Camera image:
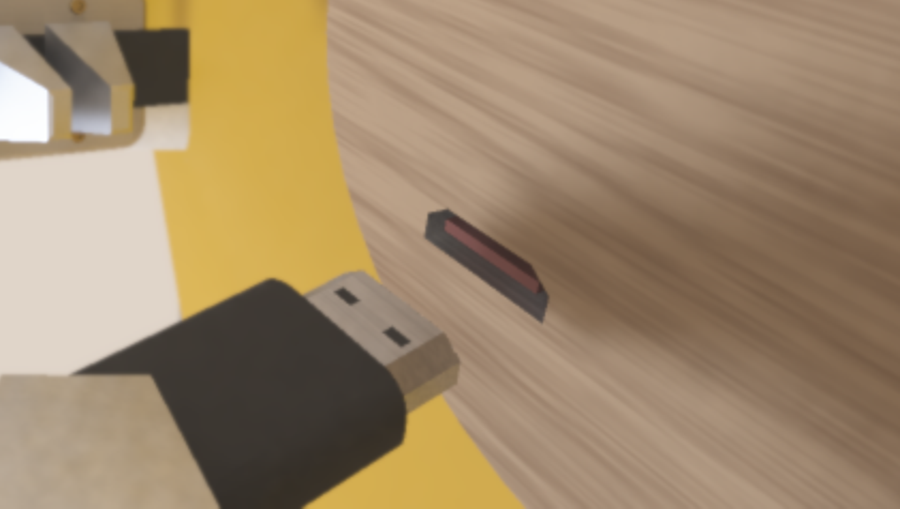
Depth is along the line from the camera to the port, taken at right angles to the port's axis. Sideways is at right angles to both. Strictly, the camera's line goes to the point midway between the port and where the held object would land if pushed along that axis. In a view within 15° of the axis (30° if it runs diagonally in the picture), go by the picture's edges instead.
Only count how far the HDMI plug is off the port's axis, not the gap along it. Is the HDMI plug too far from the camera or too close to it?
Too far from the camera, by 3.0 mm.
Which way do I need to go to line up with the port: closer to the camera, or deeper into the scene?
Closer to the camera.
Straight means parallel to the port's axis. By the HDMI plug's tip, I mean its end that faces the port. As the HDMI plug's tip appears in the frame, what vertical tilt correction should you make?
Tip tilted down
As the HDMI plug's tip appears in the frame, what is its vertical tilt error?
Tip tilted up
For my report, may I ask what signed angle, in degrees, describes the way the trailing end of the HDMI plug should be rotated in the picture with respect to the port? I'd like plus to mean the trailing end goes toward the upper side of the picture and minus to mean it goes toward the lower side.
+5.7°
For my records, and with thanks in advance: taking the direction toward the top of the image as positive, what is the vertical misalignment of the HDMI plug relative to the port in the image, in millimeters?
-2.4 mm
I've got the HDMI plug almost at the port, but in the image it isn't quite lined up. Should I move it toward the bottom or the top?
top
